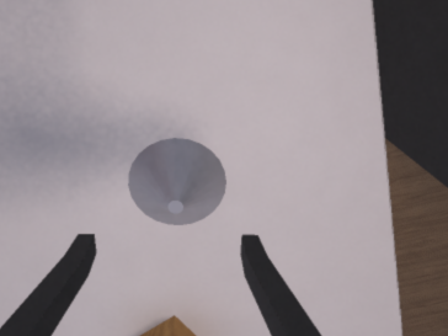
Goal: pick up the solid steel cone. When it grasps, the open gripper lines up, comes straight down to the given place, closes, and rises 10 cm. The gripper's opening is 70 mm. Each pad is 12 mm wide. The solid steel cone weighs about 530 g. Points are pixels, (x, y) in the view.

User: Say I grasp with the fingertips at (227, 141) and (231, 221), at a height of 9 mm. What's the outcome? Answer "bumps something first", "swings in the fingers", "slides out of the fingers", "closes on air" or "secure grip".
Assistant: closes on air
